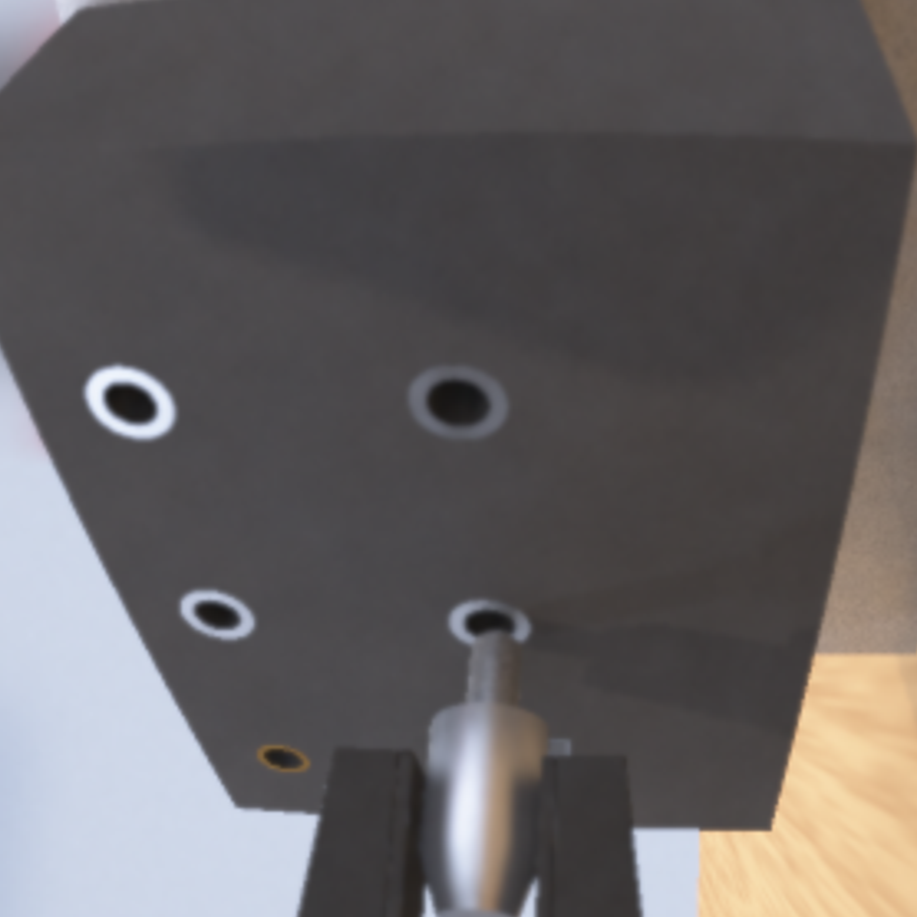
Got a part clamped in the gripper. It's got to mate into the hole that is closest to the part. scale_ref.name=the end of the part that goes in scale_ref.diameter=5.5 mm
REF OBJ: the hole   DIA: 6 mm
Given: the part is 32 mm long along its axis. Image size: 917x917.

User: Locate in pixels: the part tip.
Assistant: (497, 639)

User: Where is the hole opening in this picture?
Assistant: (489, 625)

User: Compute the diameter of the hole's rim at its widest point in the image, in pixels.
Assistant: 54

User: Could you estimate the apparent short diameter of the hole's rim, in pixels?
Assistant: 31

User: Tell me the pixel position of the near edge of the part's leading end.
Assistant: (498, 630)

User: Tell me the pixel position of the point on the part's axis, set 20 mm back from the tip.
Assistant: (484, 808)

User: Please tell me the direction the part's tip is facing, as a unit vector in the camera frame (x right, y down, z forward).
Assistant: [0.02, -0.80, 0.60]

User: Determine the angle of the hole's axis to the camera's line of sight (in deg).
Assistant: 54

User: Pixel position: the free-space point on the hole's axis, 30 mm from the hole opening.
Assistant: (461, 874)

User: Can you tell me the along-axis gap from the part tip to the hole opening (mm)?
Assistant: 1.5

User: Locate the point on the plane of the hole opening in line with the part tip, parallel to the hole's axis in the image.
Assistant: (499, 628)

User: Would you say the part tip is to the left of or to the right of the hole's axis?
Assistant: Right

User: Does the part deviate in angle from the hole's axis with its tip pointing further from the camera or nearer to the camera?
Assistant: Nearer
